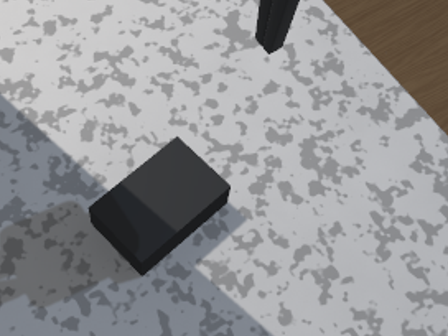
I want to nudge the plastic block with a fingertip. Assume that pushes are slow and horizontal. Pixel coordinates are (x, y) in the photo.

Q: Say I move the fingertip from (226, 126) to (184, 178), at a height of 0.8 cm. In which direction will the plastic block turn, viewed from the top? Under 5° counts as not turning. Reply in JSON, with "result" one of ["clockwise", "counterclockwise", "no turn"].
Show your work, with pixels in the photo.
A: In the photo, it goes mostly down.
The center of mass is at (160, 205).
The push's line passes through the center of mass.
Pushing down, through the center of mass, slides it with almost no turn.
Answer: {"result": "no turn"}
